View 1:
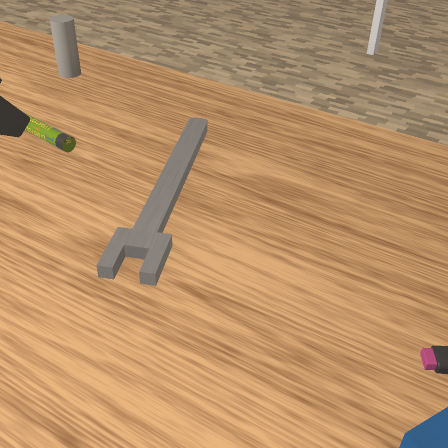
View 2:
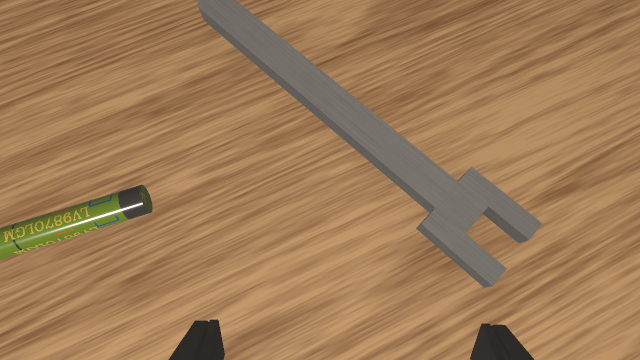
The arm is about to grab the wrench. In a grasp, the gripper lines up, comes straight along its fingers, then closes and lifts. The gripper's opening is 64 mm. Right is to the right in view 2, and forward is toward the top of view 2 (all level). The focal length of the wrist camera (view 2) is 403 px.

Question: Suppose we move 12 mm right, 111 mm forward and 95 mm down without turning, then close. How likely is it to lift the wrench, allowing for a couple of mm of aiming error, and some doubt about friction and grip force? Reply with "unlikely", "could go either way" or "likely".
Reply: unlikely
